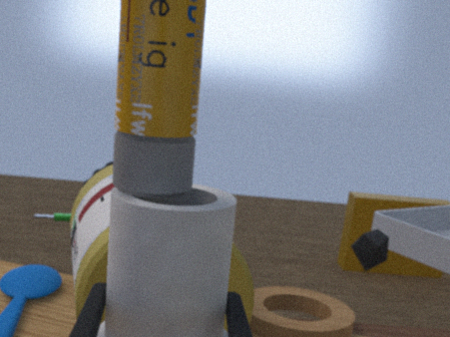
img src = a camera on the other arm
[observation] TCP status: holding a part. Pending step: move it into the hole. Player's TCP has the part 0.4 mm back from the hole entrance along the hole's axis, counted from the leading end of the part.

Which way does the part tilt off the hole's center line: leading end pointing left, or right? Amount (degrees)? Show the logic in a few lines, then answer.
Leading end at (151, 190)
20 mm back along its center line: (159, 71)
If it were straight, that would be at (159, 71)
The difference has a component of 0.2 px left
At about 6.12 px/mm, that's 0.2 / 6.12 = 0.0 mm
Its tail end leans asin(0.0 / 20) = 0° that way
So: 0°

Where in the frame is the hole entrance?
(173, 194)

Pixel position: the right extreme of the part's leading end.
(185, 192)

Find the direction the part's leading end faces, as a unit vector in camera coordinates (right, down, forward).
[-0.08, 0.96, 0.29]

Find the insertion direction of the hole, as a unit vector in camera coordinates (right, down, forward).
[-0.08, 0.96, 0.29]

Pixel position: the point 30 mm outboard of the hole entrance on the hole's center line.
(187, 11)

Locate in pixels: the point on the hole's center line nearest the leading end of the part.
(174, 192)

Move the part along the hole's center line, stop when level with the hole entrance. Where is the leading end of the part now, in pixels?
(151, 192)
